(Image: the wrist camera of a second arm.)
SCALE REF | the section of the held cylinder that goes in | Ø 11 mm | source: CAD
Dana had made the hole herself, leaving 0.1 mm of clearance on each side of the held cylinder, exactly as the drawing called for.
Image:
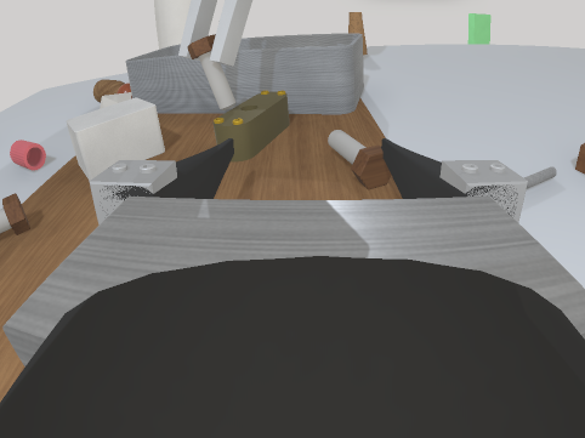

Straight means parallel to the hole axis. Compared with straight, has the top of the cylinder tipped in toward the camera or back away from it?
It has tipped 9.9 degrees back away from the camera.

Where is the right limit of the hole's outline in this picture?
(258, 106)

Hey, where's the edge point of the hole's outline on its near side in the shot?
(249, 110)

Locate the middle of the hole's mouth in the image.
(249, 107)

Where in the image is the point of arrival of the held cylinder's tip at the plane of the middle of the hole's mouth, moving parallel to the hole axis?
(229, 110)

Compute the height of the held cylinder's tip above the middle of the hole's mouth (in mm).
1.3 mm

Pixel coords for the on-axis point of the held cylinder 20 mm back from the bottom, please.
(216, 78)

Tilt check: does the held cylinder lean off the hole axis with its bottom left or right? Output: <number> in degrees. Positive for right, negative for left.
14.9

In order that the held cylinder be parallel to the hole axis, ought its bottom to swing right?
No

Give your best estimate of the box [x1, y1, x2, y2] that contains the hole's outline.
[240, 105, 258, 110]

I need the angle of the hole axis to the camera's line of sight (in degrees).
73.7 degrees

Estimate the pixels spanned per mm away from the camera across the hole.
0.4

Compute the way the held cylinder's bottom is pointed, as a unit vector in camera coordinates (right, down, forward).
[0.35, 0.90, 0.28]

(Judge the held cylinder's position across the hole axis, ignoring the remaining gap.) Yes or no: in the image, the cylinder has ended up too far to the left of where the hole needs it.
Yes

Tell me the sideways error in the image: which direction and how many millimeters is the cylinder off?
Left, 12.6 mm

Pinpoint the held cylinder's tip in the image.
(229, 108)
